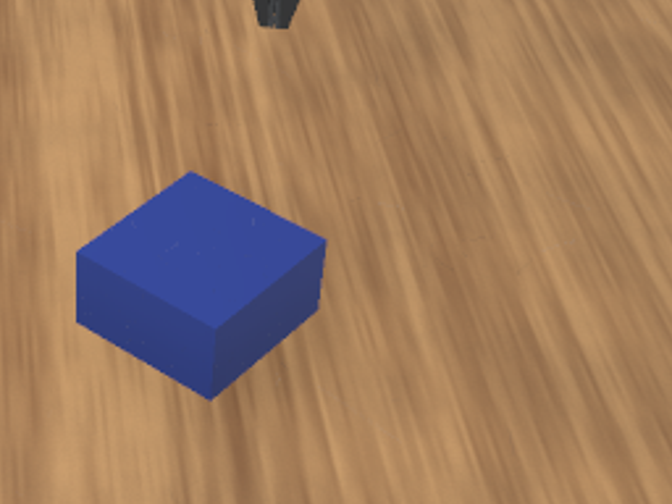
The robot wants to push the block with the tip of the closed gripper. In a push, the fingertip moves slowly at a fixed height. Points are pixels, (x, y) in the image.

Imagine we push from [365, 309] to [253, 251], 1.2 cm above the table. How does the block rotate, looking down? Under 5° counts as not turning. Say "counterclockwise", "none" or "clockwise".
counterclockwise
